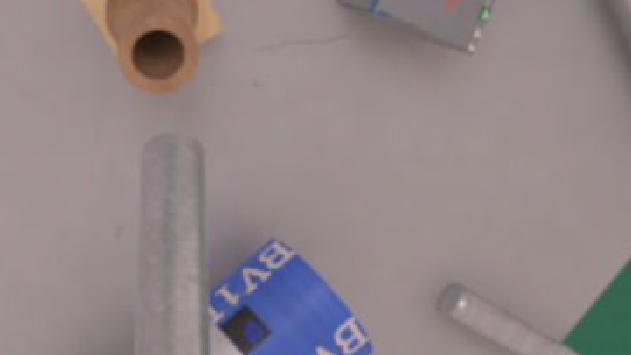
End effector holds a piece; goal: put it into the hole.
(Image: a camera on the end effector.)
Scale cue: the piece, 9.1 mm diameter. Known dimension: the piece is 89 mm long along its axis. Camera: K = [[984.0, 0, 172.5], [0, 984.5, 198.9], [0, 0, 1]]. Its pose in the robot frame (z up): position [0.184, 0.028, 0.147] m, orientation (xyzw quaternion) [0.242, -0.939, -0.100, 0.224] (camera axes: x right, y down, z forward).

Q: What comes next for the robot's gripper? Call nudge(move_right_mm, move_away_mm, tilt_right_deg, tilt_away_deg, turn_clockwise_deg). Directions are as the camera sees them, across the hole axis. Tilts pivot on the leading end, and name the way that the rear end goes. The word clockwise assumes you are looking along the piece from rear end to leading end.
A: nudge(0.1, 0.1, 7, -20, 0)
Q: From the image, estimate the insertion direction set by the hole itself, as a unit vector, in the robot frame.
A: [-0.16, -0.31, -0.94]
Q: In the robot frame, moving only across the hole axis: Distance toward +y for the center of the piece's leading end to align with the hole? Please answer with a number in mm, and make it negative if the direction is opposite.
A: 0.0
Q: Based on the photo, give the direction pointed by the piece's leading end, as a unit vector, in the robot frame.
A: [0.01, -0.60, -0.80]
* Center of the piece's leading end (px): [172, 150]
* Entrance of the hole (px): [158, 55]
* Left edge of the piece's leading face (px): [147, 152]
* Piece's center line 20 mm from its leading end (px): [172, 263]
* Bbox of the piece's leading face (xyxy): [147, 132, 198, 167]
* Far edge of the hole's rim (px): [162, 80]
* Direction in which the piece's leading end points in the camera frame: [0.00, -0.76, 0.65]
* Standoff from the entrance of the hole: 38.0 mm
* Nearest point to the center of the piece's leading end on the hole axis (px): [173, 151]
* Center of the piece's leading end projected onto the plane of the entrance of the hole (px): [157, 55]
